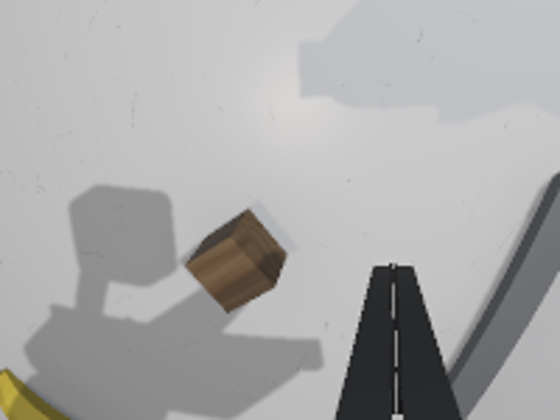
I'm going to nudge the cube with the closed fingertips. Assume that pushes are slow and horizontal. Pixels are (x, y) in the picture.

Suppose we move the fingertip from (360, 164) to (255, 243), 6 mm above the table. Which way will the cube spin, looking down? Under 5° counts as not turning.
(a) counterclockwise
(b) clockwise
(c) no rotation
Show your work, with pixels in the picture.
In the picture, it goes mostly left.
The center of mass is at (237, 260). Projected to the push's height, it's at (242, 252).
The push's line passes through the center of mass.
Pushing left, through the center of mass, slides it with almost no turn.
Answer: c
